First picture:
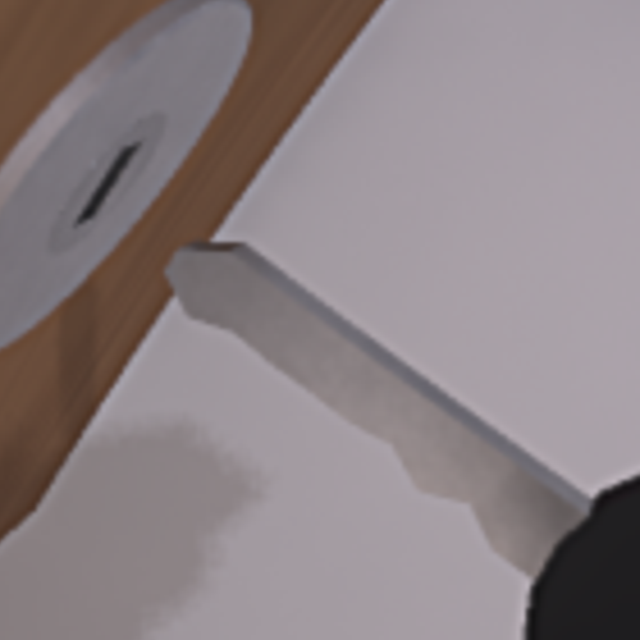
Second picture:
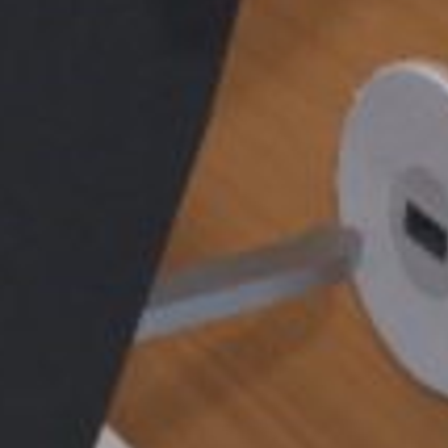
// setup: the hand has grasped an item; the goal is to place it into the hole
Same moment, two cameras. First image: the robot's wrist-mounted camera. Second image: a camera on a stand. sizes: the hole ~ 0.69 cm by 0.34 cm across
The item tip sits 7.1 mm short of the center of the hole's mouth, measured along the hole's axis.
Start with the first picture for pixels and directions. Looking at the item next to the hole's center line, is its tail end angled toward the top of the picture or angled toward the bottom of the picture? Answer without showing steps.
Up
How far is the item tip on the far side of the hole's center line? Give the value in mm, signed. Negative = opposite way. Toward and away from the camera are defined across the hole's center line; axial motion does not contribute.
0.1
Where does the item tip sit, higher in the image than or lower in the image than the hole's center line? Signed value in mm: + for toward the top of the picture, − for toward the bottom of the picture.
-0.6
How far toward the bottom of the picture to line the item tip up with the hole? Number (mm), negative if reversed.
-0.6
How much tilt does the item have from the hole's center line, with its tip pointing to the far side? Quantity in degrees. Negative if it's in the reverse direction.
1
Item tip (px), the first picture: [179, 256]
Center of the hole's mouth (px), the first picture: [107, 183]
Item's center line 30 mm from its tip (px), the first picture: [537, 521]
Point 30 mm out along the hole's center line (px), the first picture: [447, 465]
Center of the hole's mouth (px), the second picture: [426, 232]
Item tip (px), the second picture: [356, 243]
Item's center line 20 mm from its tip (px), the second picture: [167, 296]
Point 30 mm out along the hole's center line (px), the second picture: [134, 302]
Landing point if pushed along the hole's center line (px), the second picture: [423, 227]
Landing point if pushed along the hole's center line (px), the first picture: [101, 190]
